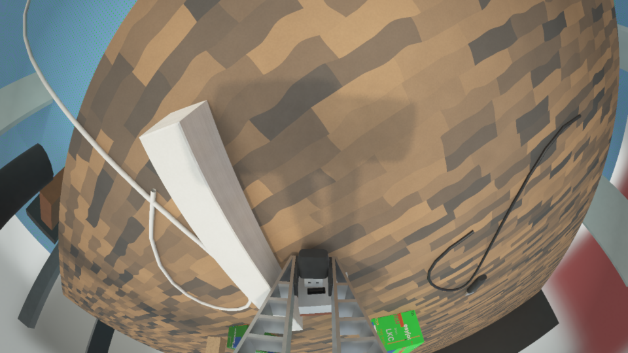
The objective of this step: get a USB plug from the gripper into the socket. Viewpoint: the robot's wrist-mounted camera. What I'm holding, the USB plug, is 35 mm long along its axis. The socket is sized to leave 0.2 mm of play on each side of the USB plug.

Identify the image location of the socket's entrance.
(316, 290)
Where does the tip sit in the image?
(313, 284)
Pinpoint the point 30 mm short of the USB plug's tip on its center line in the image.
(313, 258)
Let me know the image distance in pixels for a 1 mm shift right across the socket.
1.4
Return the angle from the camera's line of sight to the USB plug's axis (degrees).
31 degrees
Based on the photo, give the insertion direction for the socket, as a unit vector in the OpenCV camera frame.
[0.01, 0.83, 0.56]
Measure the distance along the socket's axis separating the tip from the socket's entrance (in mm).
7.5 mm
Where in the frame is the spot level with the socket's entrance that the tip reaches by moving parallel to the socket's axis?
(313, 289)
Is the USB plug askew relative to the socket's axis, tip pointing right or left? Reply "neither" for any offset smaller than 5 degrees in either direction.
neither
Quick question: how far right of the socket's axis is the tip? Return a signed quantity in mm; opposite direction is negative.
-1.8
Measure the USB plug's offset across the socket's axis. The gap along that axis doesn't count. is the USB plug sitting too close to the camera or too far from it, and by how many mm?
too far from the camera, 1.6 mm
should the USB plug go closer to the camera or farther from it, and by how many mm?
closer to the camera, 1.6 mm
